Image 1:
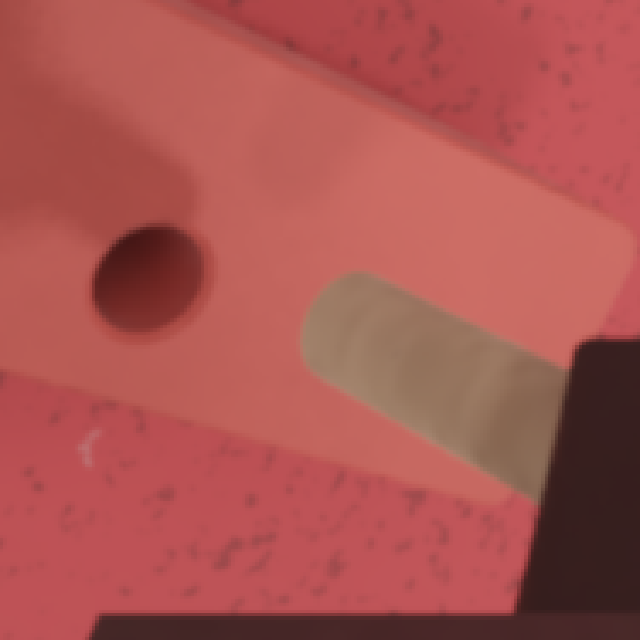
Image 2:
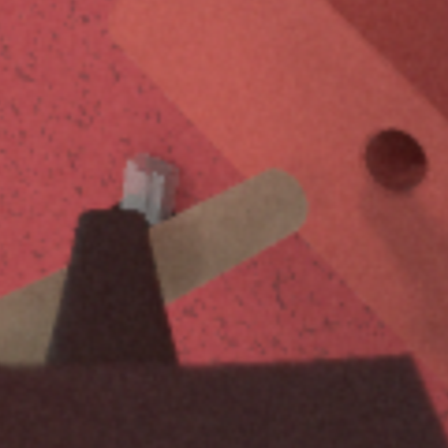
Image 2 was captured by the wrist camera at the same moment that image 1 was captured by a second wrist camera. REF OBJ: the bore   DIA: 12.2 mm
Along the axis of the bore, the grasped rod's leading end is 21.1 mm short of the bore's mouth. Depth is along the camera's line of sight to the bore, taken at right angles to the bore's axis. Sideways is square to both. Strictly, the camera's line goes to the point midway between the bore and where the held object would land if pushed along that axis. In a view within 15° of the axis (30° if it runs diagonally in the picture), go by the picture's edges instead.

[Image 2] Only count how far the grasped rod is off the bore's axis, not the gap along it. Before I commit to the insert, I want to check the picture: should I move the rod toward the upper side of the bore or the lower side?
Move it toward the lower side in the picture.
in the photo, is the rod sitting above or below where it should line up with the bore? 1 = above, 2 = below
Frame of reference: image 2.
1
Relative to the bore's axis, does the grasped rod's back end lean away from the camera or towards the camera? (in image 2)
away
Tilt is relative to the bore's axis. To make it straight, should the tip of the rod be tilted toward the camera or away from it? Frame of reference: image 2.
The tip should be tilted 5.7° away from the camera.
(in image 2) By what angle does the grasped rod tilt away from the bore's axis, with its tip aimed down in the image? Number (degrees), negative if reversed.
8.9
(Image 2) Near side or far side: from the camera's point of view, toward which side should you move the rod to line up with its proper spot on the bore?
Near side
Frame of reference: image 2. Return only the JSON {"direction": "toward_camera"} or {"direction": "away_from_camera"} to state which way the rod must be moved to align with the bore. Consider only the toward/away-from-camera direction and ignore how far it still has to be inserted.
{"direction": "toward_camera"}
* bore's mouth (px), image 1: (152, 282)
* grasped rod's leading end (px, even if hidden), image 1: (340, 321)
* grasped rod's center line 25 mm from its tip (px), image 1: (514, 414)
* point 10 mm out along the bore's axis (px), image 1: (188, 318)
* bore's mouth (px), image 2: (393, 163)
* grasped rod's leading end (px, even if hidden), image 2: (284, 198)
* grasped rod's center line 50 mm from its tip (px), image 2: (49, 320)
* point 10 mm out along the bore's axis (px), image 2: (372, 185)
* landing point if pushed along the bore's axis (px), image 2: (336, 152)
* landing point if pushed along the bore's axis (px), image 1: (252, 248)
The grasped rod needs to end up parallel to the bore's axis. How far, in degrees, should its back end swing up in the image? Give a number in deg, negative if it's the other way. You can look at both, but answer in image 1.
-8.1
